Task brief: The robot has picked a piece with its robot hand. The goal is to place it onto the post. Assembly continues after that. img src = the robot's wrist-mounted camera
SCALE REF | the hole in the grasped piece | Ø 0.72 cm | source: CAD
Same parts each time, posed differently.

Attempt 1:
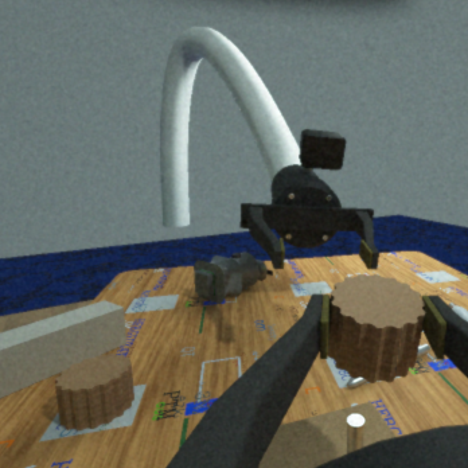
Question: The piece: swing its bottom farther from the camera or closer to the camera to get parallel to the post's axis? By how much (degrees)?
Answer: 11° closer
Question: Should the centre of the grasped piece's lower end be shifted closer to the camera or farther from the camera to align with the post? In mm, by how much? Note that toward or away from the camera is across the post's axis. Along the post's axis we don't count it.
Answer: 0.5 mm farther
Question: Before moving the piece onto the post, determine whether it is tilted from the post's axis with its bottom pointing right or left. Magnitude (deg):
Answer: 5° left

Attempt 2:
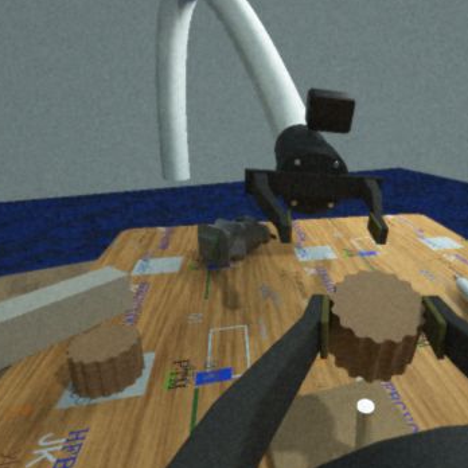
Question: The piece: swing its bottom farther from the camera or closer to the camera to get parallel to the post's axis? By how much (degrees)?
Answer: 17° closer
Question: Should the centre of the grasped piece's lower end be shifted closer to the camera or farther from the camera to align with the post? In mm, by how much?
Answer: 3.4 mm closer
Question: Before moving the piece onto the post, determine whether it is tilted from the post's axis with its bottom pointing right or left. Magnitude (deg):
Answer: 5° left

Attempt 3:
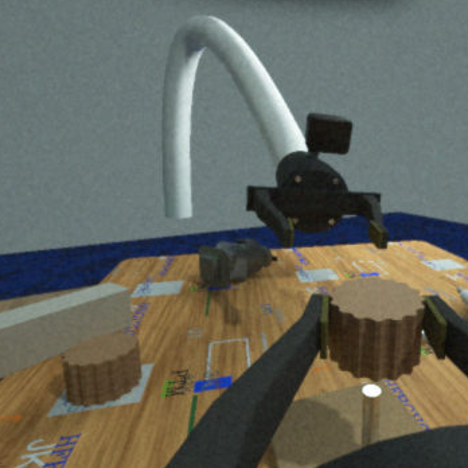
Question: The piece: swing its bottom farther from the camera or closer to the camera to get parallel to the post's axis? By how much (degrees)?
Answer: 5° closer
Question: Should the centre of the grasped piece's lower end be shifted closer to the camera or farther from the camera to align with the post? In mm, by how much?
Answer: 1.3 mm farther
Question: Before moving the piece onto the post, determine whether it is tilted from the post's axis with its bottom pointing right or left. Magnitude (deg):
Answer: 1° left

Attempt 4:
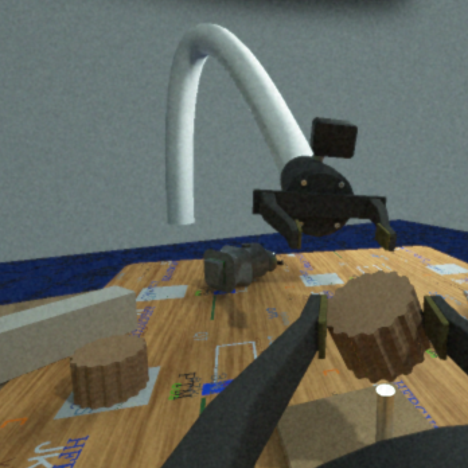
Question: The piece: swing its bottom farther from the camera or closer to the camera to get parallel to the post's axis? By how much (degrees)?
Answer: 19° closer
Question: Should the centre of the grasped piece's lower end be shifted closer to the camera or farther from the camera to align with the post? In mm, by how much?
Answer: 2.3 mm closer
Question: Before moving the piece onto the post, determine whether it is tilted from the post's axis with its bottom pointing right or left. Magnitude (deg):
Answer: 19° right

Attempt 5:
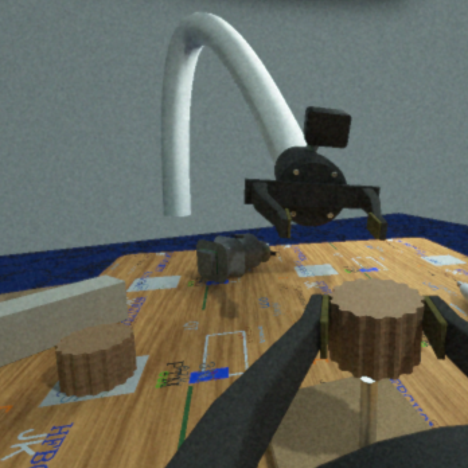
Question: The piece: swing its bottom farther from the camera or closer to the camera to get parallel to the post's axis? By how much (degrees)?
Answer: 3° closer
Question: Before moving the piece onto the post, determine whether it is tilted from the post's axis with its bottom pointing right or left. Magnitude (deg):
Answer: 0°

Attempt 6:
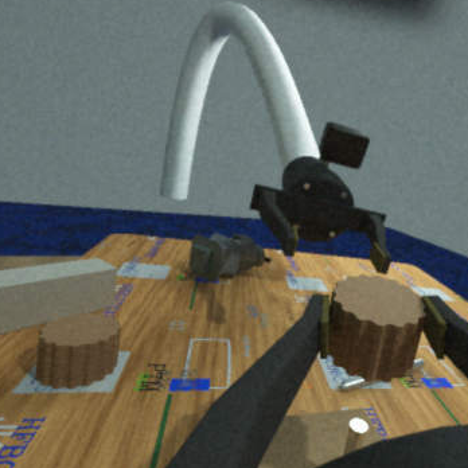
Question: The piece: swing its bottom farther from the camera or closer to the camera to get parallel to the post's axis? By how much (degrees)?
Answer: 10° closer
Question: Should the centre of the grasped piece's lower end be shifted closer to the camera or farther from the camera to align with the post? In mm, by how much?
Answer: 5.2 mm closer
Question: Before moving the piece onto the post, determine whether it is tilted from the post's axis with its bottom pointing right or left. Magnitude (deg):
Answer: 0°

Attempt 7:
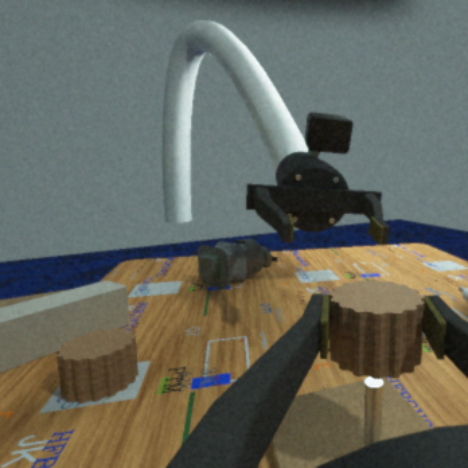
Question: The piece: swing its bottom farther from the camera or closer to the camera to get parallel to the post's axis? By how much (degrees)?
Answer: 0°
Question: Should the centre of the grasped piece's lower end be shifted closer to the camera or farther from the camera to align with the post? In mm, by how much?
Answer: 0.0 mm
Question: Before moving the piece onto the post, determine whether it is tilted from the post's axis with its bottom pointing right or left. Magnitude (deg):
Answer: 0°

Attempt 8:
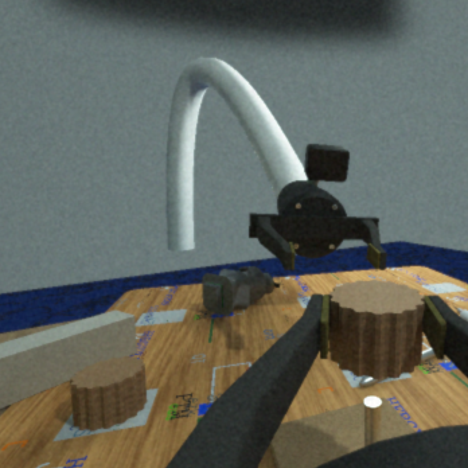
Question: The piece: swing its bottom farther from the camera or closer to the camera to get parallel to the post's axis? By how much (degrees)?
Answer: 4° closer
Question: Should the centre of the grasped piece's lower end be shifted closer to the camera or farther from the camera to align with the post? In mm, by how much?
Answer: 8.3 mm farther
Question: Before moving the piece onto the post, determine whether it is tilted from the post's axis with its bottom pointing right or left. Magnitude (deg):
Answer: 2° left
